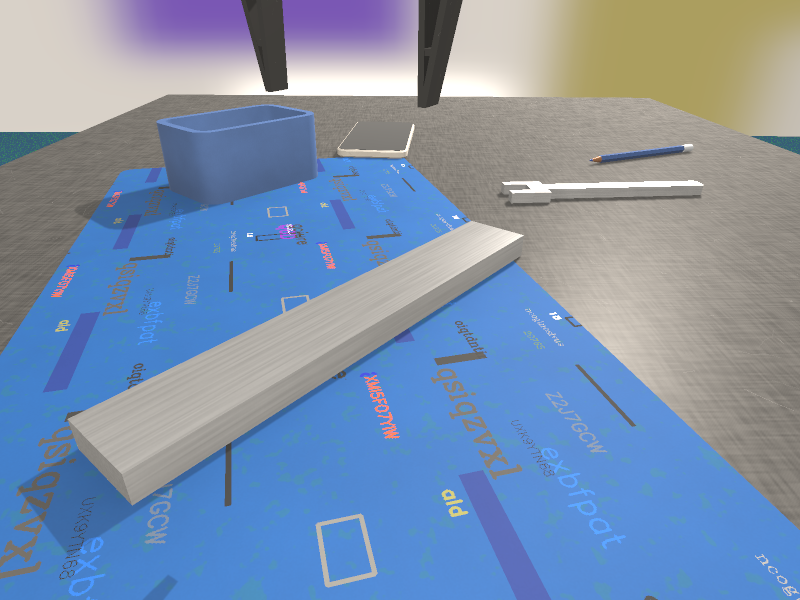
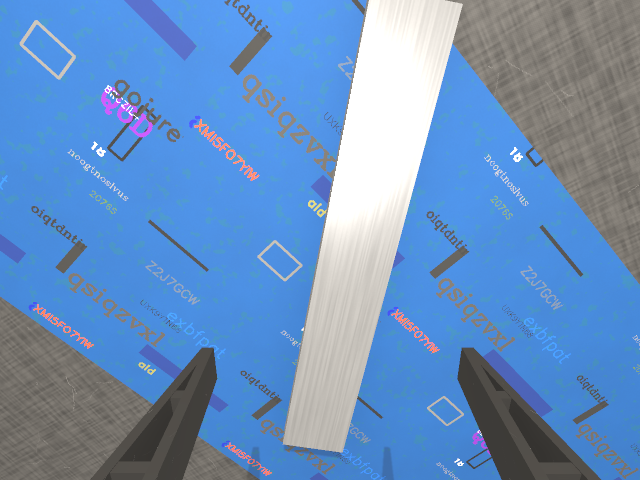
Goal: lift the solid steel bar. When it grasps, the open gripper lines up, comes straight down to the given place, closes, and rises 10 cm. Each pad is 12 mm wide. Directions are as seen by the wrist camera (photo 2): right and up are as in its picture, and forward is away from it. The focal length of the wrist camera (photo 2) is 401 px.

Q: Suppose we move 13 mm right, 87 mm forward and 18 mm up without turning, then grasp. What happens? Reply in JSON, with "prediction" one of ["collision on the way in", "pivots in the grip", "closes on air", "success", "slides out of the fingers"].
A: {"prediction": "closes on air"}

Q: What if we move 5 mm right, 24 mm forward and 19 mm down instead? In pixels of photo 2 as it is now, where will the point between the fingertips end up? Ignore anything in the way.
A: (347, 394)
